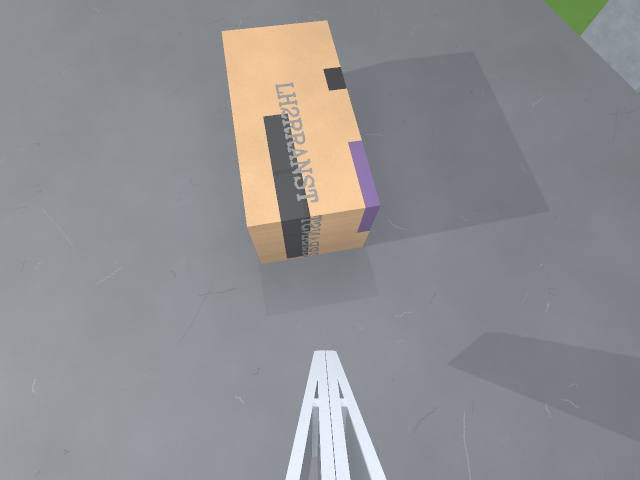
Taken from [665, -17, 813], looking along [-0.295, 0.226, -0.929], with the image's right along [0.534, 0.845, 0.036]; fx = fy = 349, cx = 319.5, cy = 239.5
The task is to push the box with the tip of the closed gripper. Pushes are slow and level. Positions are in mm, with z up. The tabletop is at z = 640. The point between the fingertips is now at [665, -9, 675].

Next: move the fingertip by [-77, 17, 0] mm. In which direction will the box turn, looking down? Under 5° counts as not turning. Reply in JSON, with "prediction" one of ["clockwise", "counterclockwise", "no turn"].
{"prediction": "clockwise"}

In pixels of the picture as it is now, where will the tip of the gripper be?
[263, 190]

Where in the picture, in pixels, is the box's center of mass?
[294, 142]

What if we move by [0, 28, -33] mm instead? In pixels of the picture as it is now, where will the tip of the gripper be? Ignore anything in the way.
[370, 335]

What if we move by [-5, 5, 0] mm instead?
[329, 347]
